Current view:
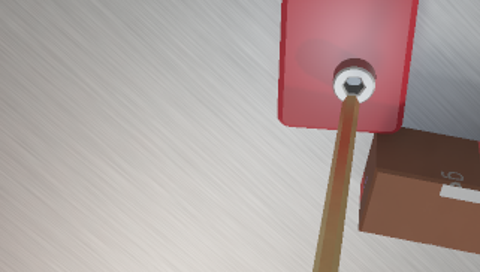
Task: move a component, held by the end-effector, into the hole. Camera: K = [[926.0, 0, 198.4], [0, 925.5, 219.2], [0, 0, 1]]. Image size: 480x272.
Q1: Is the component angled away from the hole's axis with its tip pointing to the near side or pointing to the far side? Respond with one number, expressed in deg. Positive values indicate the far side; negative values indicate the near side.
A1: 9

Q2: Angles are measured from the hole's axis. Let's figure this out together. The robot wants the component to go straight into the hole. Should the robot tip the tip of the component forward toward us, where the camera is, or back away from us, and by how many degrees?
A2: Forward toward us, 9 degrees.
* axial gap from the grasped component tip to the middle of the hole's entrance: 4.5 mm
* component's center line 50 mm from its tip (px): (332, 222)

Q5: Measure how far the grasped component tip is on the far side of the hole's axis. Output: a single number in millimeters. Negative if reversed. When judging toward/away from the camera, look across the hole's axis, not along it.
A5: 1.0
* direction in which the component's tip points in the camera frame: [0.20, -0.45, 0.87]
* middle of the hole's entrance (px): (353, 86)
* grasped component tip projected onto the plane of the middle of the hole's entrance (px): (352, 91)

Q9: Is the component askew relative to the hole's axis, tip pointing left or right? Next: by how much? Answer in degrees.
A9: right, 1°

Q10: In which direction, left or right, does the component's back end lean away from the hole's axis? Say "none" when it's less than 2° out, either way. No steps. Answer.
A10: none
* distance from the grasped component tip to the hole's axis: 1.0 mm
